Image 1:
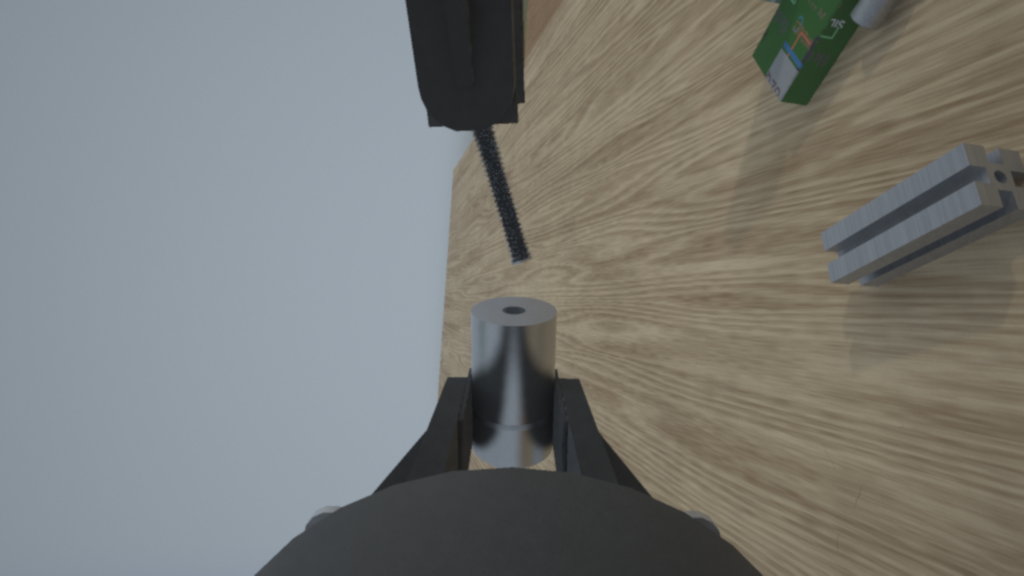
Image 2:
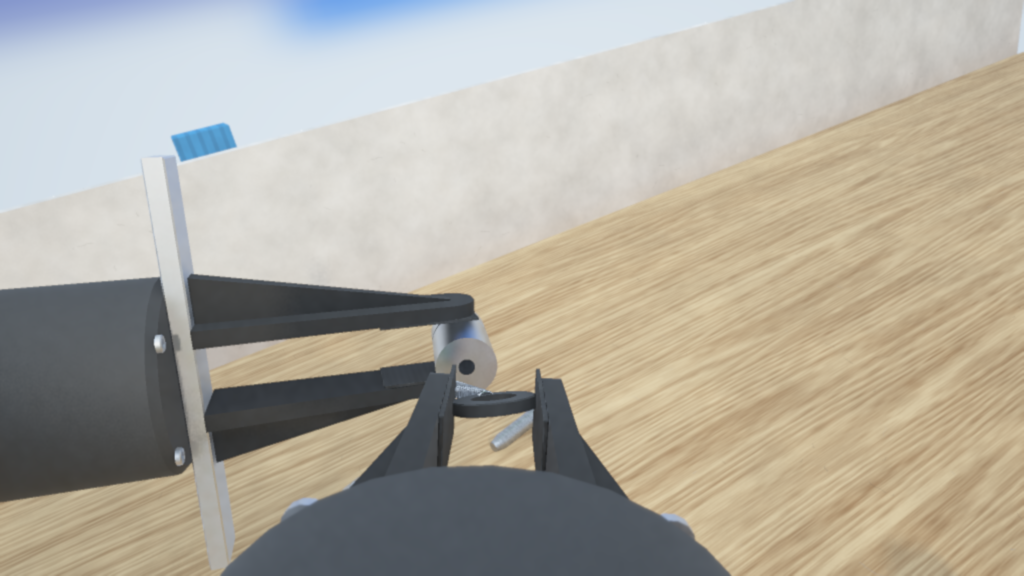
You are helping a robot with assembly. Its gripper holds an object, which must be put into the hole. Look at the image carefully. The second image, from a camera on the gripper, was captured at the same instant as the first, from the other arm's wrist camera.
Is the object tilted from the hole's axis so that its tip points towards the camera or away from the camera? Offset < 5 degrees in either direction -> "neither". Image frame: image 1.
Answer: towards
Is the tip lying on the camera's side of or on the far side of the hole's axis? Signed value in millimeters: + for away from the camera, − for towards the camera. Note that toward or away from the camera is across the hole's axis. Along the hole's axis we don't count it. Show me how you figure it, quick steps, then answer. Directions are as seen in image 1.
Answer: Image 1: tip at x=522, y=261, hole at x=513, y=310
Image 2: tip at x=456, y=389, hole at x=466, y=367
Let g be the gap along the axis, d the offset away from image 1's camera, and s the offset to the right in image 1
s ≈ 1.6 mm
In image 1 it looks 10.3 mm out along the axis: 0.94 g + 0.34 d = 10.3
In image 2 it looks -4.5 mm across the axis (right is positive): 0.98 d - 0.19 s = -4.5
Solving: g = 12.5 mm, d = -4.3 mm
Answer: -4.3
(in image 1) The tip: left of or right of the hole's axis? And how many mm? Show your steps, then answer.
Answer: Tip at x=522, y=261, hole at x=513, y=310
Gap along the axis ≈ 12.5 mm
Pushed straight in, it lands at x=521, y=317
Its miss has a component of 7.4 px right
Scale that way ≈ 4.54 px/mm
Offset = 7.4 / 4.54 = 1.6 mm
Answer: 1.6 mm right
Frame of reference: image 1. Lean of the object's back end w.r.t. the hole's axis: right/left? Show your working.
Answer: Tip at x=522, y=261
20 mm back along its center line: x=494, y=169
If it were straight, that would be at x=523, y=165
The difference has a component of 29.3 px left
At about 4.9 px/mm, that's 29.3 / 4.9 = 6.0 mm
Its back end leans asin(6.0 / 20) = 17° that way, so its tip points right
Answer: left
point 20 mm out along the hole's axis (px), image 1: x=514, y=222
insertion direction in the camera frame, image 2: [-0.15, -0.25, 0.96]
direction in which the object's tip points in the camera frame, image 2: [-0.31, 0.06, 0.95]
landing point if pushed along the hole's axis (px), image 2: x=453, y=373
